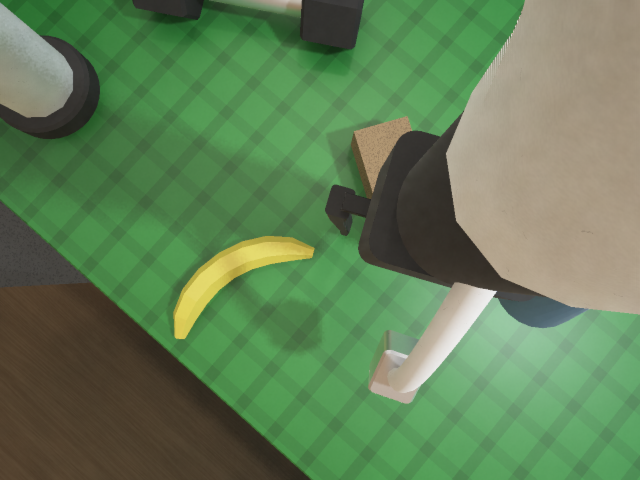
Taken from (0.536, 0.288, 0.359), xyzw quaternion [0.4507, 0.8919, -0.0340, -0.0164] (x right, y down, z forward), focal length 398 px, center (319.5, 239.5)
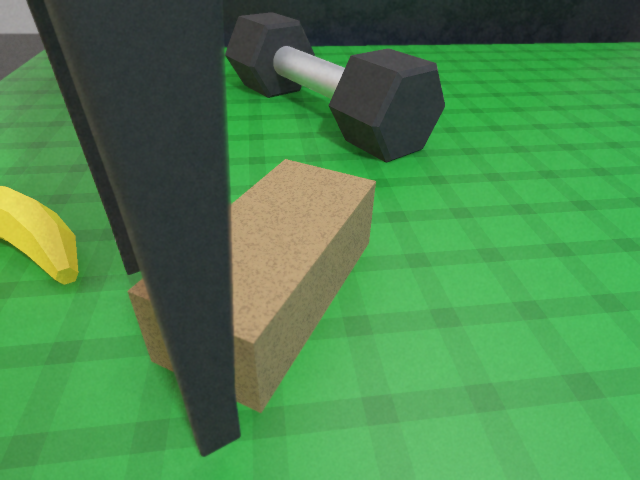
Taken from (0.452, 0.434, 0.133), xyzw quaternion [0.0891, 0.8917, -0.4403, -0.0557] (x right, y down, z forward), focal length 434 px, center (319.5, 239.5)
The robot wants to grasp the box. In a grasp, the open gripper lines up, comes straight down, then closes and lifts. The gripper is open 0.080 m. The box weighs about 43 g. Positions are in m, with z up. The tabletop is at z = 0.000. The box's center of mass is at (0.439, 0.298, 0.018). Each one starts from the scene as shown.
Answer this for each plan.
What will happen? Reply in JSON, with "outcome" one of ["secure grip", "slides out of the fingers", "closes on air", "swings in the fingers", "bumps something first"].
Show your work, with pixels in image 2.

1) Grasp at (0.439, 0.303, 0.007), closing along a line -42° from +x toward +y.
Open fingertips: (203, 258) and (365, 328)
Their height above the table: 0.007 m
Way in: clear.
The fingers overlap it by 0.028 m from their tips.
Width at the pads: 0.047 m
Once gripped, the pads press on it about 5° from head-on.
Weight: about 43 g
Center of mass: (275, 261), 0.005 m horizontally from the middle of where it's gripped
The pads can hold that.
Answer: {"outcome": "secure grip"}

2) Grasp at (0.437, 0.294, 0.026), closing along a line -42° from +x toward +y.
Open fingertips: (203, 210) and (369, 273)
Their height above the table: 0.026 m
Way in: clear.
The fingers overlap it by 0.009 m from their tips.
Width at the pads: 0.046 m
Once gripped, the pads press on it about 5° from head-on.
Weight: about 43 g
Center of mass: (275, 261), 0.004 m horizontally from the middle of where it's gripped
The pads can hold that.
Answer: {"outcome": "secure grip"}

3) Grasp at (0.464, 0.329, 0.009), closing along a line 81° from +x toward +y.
Open fingertips: (232, 271) and (199, 459)
Their height above the table: 0.009 m
Way in: a finger hits the box at (241, 211).
Answer: {"outcome": "bumps something first"}

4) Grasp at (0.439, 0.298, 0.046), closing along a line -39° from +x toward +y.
Open fingertips: (188, 178) and (374, 235)
Their height above the table: 0.046 m
Way in: clear.
Between the pads: nothing. They close 0.010 m short of it.
Answer: {"outcome": "closes on air"}

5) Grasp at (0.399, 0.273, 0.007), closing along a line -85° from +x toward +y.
Open fingertips: (327, 194) and (385, 292)
Their height above the table: 0.007 m
Way in: clear.
The fingers overlap it by 0.028 m from their tips.
They meet a corner or a slope.
That's too steep for friction to hold.
Answer: {"outcome": "slides out of the fingers"}

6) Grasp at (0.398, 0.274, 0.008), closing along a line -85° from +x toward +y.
Open fingertips: (329, 194) and (387, 292)
Their height above the table: 0.008 m
Way in: clear.
The fingers overlap it by 0.028 m from their tips.
They meet a corner or a slope.
That's too steep for friction to hold.
Answer: {"outcome": "slides out of the fingers"}
